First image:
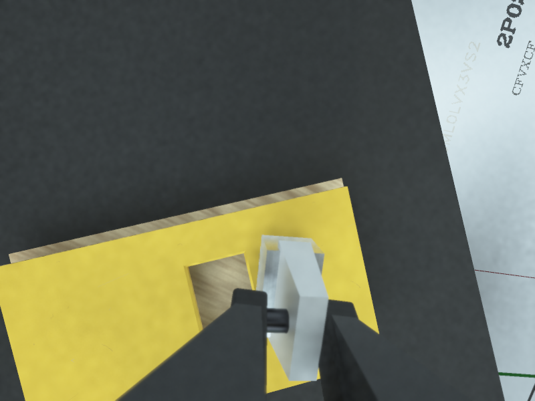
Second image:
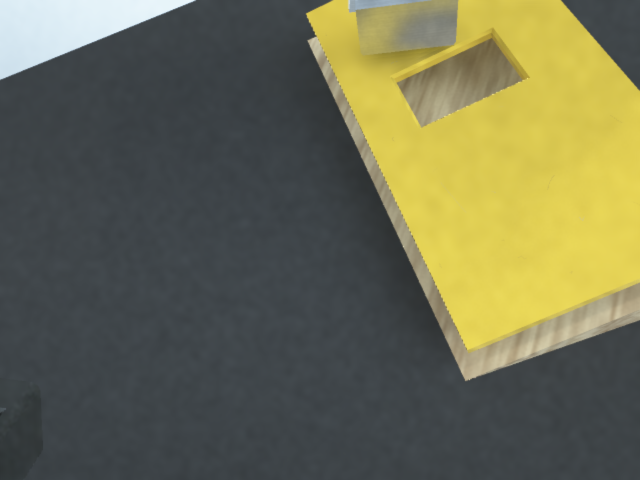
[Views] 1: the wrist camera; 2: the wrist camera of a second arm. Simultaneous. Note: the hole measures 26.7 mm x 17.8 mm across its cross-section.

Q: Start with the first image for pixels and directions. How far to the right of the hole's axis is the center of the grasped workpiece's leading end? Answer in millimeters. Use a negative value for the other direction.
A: 18.2

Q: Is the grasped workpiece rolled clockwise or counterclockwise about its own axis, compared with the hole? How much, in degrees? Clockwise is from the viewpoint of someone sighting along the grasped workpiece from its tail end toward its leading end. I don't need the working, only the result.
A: 18.0 degrees clockwise

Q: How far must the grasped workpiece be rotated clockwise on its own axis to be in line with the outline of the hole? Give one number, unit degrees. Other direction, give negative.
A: -18.0

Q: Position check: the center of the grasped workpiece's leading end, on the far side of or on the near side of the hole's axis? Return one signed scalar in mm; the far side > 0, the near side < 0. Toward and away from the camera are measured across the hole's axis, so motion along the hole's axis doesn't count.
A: -7.3

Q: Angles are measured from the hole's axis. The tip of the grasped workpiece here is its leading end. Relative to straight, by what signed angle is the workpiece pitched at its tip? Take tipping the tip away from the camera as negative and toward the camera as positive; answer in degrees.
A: +8.5°

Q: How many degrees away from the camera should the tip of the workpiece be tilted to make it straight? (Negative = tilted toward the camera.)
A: 8.5°

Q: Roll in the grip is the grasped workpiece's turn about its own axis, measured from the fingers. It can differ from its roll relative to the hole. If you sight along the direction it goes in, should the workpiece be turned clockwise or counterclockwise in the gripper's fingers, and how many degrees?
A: Clockwise, 2.1 degrees

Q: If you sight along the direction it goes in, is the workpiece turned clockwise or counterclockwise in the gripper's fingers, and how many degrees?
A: Counterclockwise, 2.1 degrees
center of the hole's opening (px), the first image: (225, 302)
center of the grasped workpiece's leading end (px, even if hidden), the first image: (281, 273)
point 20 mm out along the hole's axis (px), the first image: (220, 331)
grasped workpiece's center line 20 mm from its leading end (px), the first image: (295, 306)
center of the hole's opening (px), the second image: (456, 76)
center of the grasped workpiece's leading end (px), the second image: (405, 31)
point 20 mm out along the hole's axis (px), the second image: (448, 14)
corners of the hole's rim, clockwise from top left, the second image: (393, 76), (491, 30), (525, 77), (420, 125)
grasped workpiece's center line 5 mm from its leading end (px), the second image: (405, 15)
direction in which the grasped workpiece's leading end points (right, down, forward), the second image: [0.15, 0.49, 0.86]
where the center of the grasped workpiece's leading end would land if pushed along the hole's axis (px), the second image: (407, 38)
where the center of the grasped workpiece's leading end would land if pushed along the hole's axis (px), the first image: (280, 270)

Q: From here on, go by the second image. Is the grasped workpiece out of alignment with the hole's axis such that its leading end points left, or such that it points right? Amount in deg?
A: 8.2 degrees left
